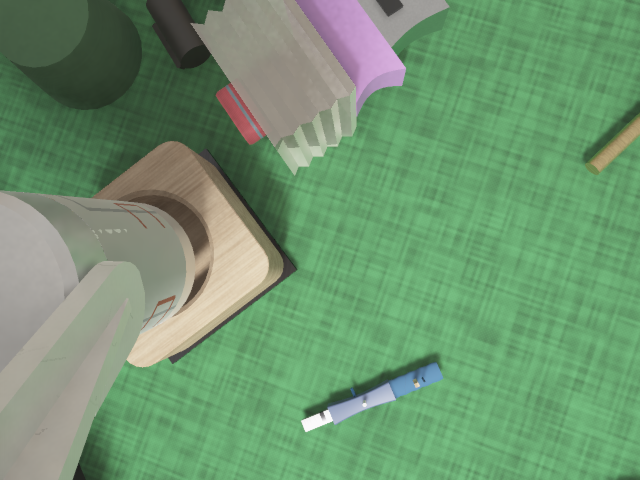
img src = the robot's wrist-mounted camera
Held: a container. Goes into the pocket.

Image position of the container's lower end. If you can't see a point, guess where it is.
[135, 265]
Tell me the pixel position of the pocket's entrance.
[149, 255]
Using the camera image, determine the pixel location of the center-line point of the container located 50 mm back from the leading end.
[42, 283]
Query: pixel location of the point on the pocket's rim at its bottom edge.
[145, 316]
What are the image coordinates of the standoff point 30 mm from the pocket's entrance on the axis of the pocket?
[107, 252]
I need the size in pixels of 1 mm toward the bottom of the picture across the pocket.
2.7
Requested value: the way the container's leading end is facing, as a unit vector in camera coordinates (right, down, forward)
[0.08, -0.04, 1.00]
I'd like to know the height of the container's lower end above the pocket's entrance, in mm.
10.3 mm
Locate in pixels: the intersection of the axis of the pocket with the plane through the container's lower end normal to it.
[136, 254]
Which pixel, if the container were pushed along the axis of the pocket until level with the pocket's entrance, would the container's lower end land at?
[148, 265]
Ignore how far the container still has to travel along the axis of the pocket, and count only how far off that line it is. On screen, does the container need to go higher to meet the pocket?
Yes
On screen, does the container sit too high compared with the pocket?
No
